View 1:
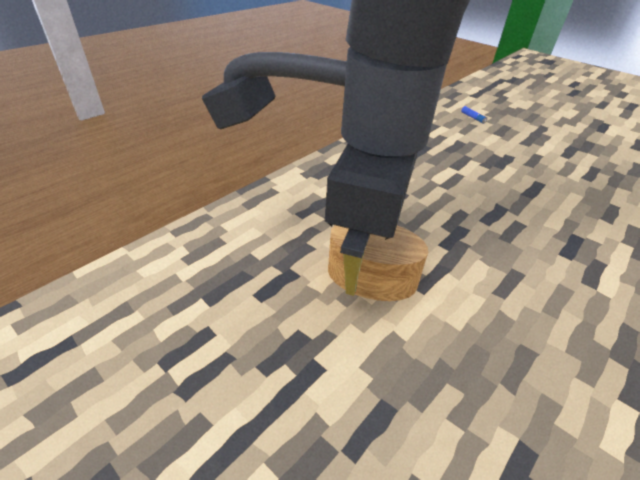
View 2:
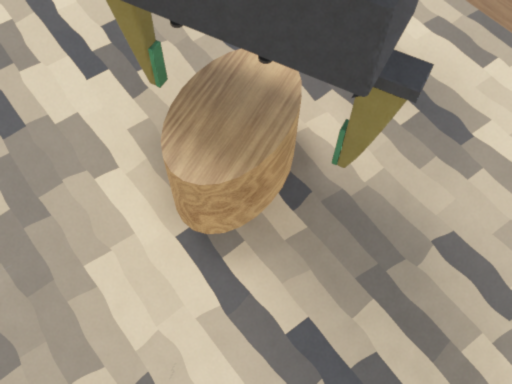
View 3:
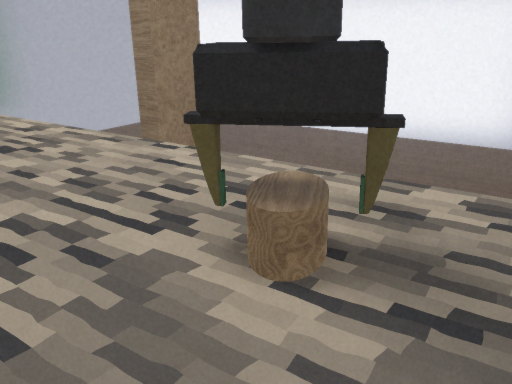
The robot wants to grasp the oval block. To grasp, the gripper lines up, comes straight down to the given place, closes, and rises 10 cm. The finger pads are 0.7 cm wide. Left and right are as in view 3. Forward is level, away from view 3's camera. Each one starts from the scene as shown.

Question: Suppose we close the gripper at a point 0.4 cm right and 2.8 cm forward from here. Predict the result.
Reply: It slips out as the fingers close.

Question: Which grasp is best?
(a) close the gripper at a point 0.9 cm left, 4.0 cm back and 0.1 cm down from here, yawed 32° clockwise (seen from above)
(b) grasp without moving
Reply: (b)

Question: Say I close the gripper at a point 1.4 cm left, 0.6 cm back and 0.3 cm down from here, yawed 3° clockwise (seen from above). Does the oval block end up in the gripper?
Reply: Yes

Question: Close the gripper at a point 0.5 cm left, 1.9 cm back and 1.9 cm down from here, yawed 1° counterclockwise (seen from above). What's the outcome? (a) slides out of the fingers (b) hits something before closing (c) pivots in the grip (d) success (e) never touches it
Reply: d

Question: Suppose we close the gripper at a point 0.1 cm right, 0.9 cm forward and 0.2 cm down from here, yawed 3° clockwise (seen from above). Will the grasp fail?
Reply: No.

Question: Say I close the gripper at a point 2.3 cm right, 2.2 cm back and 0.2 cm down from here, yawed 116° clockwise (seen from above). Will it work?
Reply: No.

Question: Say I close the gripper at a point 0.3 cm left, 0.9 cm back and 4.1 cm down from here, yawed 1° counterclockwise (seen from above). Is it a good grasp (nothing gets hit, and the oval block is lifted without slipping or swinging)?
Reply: No.

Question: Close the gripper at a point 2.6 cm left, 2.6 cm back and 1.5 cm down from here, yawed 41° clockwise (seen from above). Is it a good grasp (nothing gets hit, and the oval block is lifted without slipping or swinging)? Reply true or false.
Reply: false

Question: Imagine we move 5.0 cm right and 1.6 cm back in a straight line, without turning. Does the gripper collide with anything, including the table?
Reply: Yes

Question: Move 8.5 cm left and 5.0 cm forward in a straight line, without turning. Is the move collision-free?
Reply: No

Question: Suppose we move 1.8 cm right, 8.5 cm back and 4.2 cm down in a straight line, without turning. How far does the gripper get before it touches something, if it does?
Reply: About 6.1 cm
